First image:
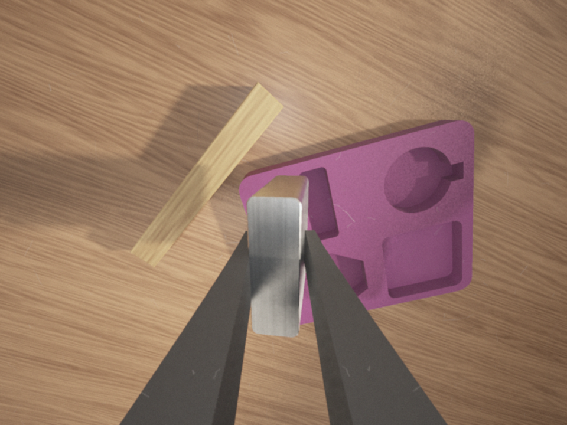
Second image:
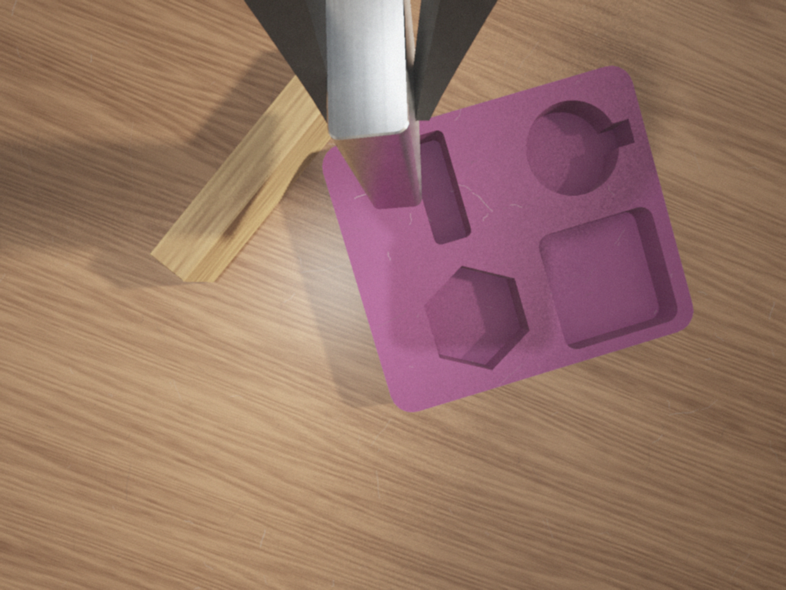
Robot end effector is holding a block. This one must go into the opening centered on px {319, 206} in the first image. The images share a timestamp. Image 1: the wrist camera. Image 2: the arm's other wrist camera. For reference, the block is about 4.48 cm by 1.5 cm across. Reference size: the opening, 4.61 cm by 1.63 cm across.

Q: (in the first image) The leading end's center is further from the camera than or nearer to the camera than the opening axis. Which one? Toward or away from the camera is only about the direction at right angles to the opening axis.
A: Nearer
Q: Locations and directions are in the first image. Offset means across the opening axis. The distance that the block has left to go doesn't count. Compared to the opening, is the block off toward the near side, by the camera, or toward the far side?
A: Toward the near side, 11 mm.
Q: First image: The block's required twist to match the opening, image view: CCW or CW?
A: CCW
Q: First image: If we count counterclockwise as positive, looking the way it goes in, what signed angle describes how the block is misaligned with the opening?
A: -14°
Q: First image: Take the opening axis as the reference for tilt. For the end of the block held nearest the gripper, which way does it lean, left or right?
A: left
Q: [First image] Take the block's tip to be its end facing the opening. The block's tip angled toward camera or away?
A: away
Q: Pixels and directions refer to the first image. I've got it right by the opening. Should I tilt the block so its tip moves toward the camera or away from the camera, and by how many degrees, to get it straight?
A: Tip toward the camera, 8°
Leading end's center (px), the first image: (290, 225)
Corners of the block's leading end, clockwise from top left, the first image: (273, 175), (308, 175), (306, 271), (274, 268)
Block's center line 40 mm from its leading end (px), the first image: (275, 268)
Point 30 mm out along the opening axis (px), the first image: (329, 226)
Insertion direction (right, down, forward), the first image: [-0.02, -0.37, 0.93]
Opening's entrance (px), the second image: (439, 187)
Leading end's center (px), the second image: (394, 135)
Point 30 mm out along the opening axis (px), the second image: (453, 162)
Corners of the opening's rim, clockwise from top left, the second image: (404, 139), (442, 128), (473, 235), (436, 246)
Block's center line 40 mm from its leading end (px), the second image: (366, 28)
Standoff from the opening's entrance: 39 mm
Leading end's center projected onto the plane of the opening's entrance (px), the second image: (391, 176)
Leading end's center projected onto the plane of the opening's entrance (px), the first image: (287, 198)
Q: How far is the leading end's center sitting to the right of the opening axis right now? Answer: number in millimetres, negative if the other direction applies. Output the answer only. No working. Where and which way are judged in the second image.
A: -20
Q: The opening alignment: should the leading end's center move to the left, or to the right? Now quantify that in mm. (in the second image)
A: Right, 20 mm
